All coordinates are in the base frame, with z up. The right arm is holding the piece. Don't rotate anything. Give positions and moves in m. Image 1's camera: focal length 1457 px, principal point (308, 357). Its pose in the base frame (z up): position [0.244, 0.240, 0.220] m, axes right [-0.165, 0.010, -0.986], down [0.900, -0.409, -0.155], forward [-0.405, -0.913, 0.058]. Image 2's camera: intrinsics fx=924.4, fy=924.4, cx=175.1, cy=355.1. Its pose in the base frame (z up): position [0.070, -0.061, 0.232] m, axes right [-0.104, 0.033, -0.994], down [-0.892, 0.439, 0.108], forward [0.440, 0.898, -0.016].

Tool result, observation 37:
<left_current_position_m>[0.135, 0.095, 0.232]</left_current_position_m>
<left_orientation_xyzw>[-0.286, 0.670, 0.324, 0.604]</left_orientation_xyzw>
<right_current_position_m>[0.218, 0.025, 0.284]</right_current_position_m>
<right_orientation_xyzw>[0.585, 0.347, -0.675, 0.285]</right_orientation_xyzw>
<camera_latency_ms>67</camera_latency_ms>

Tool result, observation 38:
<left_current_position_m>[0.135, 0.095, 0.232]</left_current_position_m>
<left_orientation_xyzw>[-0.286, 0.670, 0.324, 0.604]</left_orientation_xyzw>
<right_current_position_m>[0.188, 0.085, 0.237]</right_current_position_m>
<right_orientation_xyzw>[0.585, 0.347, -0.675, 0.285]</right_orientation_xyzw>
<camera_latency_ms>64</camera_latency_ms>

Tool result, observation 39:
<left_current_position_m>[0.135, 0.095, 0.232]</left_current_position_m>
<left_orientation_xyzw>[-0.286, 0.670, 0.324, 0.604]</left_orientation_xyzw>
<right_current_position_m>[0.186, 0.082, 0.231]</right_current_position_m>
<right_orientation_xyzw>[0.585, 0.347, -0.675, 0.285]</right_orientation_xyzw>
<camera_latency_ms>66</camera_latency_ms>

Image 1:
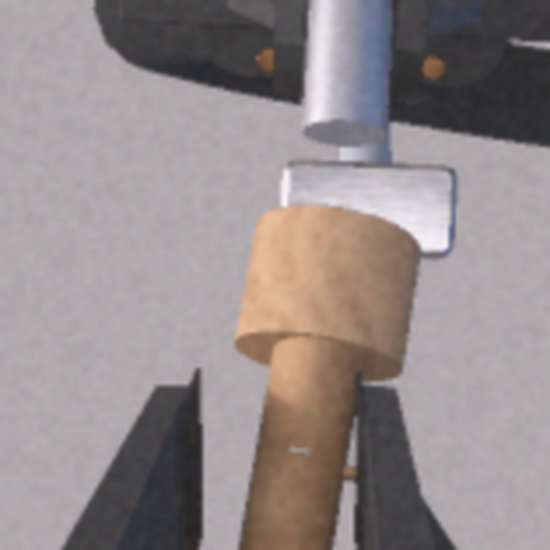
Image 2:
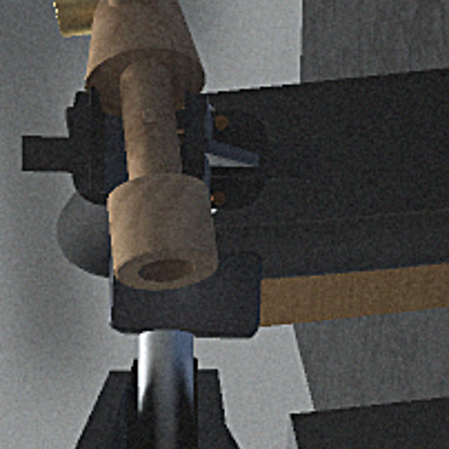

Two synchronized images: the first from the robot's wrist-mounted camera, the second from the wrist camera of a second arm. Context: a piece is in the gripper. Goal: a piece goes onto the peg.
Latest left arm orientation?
[-0.286, 0.670, 0.324, 0.604]
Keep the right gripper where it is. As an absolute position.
[0.186, 0.082, 0.231]
